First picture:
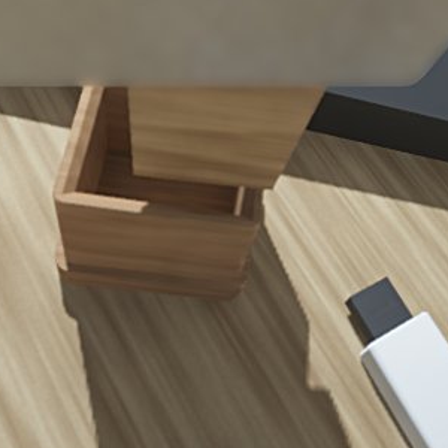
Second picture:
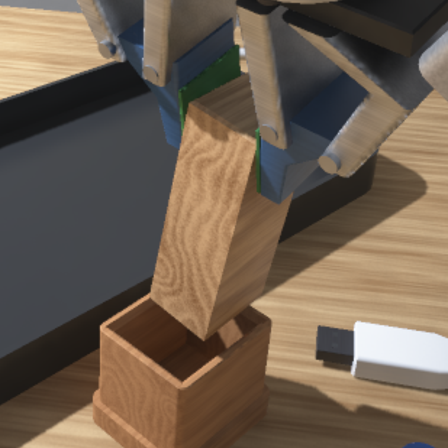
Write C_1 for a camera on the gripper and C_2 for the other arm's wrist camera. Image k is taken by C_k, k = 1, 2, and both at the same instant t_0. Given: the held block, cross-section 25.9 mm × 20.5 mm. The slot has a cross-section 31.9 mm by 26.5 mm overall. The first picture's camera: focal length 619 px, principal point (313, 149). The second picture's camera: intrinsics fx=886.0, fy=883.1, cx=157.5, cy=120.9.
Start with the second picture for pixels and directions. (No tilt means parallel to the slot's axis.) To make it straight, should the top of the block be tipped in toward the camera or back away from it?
It should be tipped 6 degrees back away from the camera.

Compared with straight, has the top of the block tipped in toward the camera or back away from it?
It has tipped 6 degrees in toward the camera.

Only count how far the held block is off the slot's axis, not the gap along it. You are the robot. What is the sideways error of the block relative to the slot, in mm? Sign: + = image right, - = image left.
+5 mm

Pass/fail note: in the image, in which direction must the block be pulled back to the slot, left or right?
Left

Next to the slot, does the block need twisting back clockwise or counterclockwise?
clockwise

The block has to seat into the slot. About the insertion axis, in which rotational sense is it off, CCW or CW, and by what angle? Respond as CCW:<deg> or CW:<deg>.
CCW:2

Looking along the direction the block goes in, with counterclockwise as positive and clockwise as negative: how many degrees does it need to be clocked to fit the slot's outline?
-2°

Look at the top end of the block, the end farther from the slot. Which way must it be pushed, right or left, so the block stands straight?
Left

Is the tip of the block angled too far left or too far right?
Too far left

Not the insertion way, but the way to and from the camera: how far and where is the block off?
5 mm too far from the camera

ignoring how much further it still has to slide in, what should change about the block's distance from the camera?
make it closer
